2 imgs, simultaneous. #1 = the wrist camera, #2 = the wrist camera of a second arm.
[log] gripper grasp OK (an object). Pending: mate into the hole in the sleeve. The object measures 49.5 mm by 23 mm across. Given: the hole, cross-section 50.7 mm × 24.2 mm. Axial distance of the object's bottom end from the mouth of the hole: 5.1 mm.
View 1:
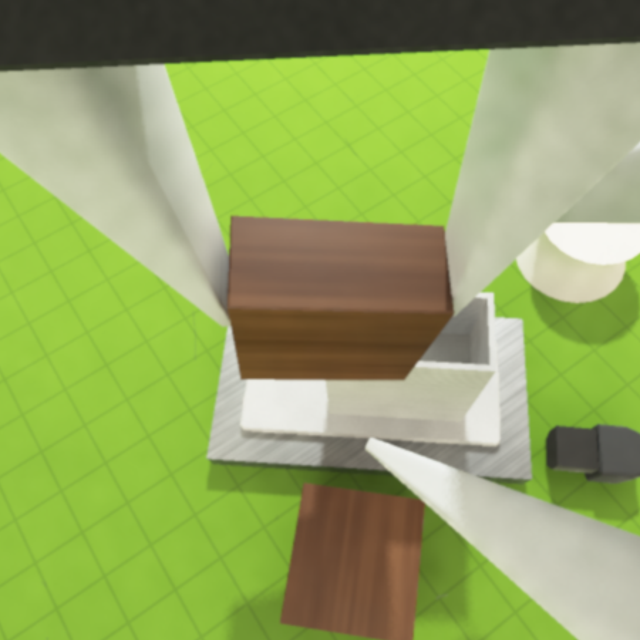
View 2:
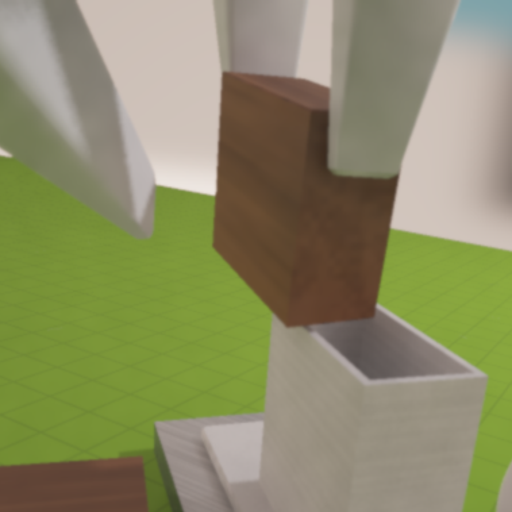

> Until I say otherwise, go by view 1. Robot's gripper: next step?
Tilt the object's upper end 8° left, pivoting on its bottom. Twist it 6° clockwise, as seen from its upper end. Shift the object 27.0 mm right and 11.3 mm to the far side. Then slide it straight in.
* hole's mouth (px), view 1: (410, 326)
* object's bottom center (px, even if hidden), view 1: (323, 345)
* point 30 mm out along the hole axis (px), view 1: (422, 274)
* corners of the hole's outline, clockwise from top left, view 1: (334, 290), (487, 297), (490, 365), (329, 356)
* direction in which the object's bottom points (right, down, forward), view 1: [-0.13, 0.30, 0.95]
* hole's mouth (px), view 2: (368, 333)
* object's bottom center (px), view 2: (286, 281)
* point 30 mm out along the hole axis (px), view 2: (385, 202)
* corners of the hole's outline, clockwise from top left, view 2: (282, 302), (367, 301), (475, 373), (369, 380)
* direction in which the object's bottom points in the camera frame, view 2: [-0.14, 0.89, 0.44]
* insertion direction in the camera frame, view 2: [-0.11, 0.95, 0.30]
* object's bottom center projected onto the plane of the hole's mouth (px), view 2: (285, 300)
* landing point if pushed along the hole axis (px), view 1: (323, 352)
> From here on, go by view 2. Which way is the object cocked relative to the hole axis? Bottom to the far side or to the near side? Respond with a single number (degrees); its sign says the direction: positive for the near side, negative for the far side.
-8
